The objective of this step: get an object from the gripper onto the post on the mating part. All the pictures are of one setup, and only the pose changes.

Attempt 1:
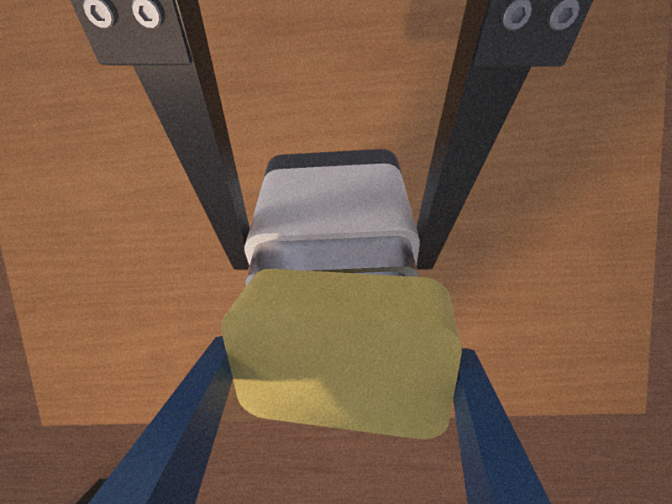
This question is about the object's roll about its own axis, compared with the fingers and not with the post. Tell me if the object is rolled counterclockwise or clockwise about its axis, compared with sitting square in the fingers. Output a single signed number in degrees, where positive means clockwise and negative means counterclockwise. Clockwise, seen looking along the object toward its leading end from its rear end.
0

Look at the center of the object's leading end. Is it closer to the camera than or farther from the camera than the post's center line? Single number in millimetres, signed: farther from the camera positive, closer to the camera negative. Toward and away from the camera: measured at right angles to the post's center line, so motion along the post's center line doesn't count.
-2.2

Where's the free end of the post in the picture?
(333, 305)

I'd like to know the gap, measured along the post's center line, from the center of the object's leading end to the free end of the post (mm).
9.2 mm

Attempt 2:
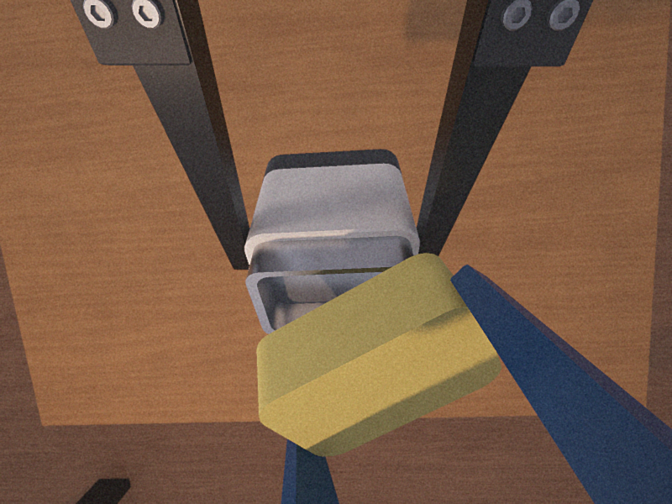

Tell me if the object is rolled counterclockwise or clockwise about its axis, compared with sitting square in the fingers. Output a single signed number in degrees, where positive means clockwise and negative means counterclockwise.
25

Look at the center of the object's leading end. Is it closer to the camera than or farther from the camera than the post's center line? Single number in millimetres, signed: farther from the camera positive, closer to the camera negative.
-2.1

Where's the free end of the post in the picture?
(333, 305)

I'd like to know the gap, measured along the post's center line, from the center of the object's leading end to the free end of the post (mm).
11.3 mm

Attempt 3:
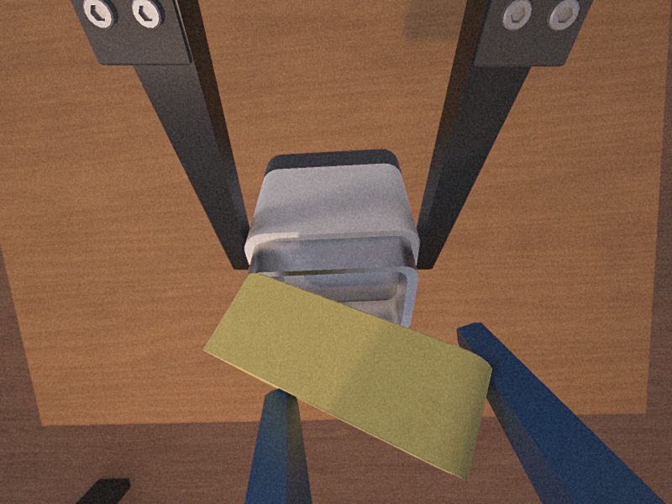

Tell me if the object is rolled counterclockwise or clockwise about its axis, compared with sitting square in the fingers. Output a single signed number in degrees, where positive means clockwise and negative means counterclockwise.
4

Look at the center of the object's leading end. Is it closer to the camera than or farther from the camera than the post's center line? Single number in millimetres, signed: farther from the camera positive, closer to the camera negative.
-13.3

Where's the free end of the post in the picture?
(333, 305)

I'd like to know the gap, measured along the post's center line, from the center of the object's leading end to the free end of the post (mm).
18.6 mm

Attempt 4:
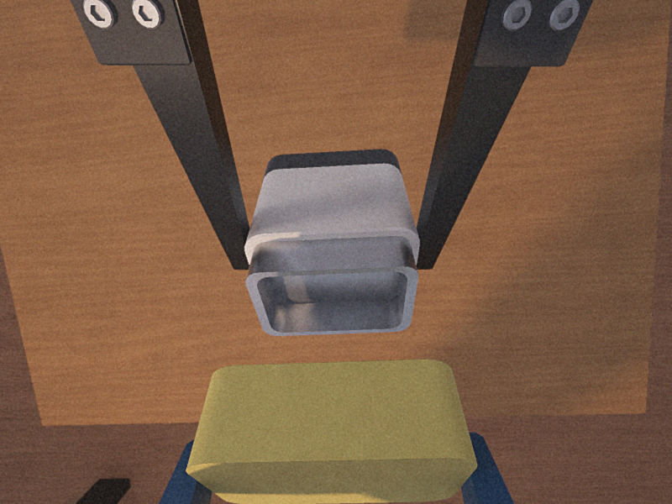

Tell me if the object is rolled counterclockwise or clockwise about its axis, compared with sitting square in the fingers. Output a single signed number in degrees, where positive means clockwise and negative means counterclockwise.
0

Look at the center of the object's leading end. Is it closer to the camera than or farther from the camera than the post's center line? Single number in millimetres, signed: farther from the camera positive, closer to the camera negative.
0.0

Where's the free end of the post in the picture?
(333, 305)

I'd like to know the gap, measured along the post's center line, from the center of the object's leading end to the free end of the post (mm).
26.9 mm

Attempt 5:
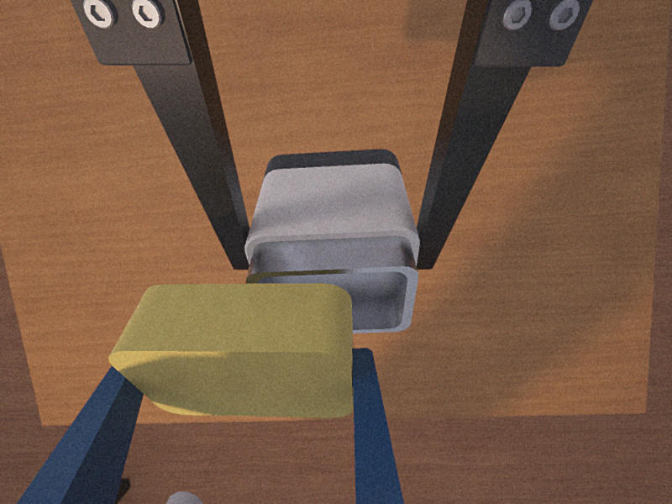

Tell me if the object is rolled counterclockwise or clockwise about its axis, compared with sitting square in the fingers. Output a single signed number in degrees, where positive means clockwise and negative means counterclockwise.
0

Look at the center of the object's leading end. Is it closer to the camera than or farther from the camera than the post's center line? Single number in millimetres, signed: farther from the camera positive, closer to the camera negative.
-0.5

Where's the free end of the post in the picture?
(333, 305)

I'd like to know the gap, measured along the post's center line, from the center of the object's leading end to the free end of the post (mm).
8.8 mm

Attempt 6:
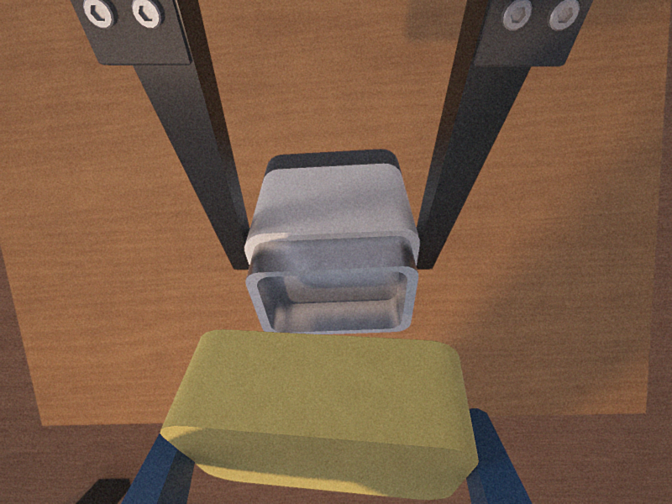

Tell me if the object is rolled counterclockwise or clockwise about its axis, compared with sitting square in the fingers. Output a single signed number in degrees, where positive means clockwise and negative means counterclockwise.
3

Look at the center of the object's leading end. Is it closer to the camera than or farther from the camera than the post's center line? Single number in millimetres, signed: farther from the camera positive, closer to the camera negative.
-8.7

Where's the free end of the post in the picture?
(333, 305)

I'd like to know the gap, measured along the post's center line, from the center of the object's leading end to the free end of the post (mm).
26.0 mm

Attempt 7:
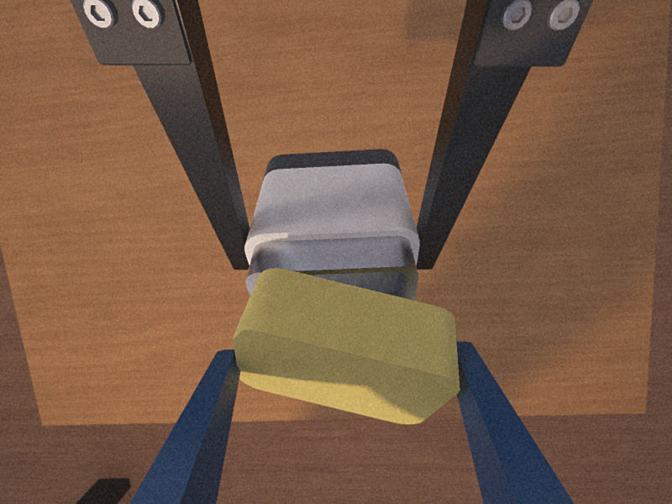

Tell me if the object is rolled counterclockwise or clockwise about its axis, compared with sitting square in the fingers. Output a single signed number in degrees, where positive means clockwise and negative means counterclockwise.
13

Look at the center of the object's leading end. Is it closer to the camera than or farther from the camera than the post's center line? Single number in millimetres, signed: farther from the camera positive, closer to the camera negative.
-0.4

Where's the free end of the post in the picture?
(333, 305)

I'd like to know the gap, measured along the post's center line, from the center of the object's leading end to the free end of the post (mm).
6.4 mm

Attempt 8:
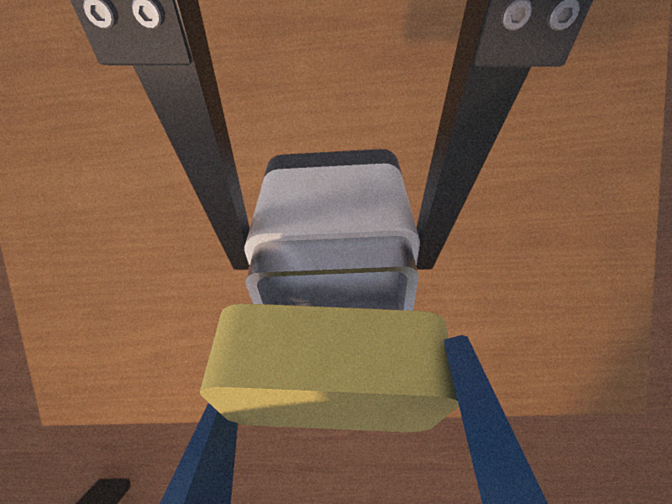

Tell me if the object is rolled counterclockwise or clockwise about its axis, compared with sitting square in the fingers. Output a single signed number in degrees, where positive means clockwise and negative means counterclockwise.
29

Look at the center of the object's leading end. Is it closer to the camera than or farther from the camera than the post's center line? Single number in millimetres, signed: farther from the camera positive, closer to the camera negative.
-4.3

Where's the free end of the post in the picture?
(333, 305)

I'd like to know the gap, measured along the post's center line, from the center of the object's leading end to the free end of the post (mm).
14.0 mm
